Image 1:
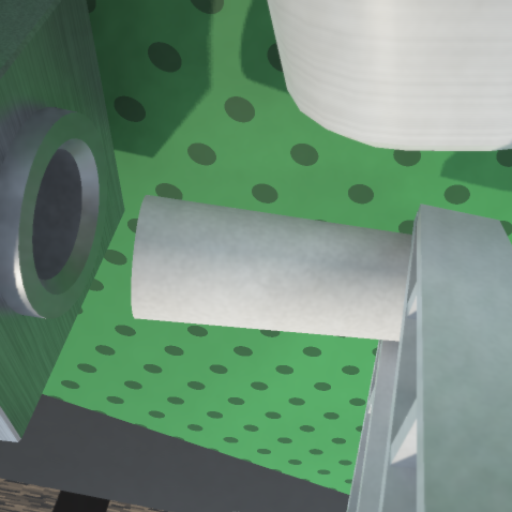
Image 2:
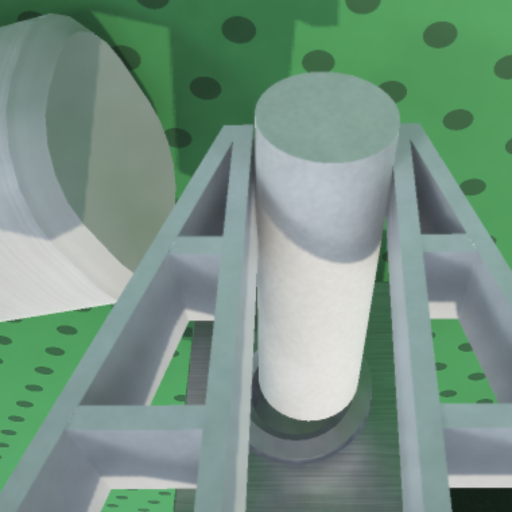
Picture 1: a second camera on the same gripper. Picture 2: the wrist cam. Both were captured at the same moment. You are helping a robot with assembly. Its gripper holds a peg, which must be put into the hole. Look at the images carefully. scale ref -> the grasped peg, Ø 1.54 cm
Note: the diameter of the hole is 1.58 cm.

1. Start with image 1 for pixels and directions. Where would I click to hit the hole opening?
[69, 217]
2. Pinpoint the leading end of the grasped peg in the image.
[141, 256]
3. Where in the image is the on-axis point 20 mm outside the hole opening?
[240, 249]
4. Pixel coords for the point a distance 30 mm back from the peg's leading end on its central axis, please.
[375, 284]
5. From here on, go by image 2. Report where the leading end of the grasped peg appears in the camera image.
[308, 375]
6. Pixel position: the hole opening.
[297, 384]
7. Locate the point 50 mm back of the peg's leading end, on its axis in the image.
[327, 120]
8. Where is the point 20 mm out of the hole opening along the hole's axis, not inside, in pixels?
[291, 327]
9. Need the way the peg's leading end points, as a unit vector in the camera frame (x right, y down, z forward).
[-0.05, 0.69, 0.72]
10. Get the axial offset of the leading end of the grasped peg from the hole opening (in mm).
8.6 mm
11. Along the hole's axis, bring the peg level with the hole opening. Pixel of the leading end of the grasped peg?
[309, 397]
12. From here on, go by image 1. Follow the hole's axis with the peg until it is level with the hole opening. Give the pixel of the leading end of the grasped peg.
[66, 243]
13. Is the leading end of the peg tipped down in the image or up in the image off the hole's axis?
down
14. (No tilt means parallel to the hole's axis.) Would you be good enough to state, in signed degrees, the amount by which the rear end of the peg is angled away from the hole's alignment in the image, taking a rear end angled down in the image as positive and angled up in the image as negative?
-4°
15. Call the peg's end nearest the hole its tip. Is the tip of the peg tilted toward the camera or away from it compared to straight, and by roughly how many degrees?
Toward the camera, 8°
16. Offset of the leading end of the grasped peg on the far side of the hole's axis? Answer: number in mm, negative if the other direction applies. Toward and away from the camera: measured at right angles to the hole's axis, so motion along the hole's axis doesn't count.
+0.2
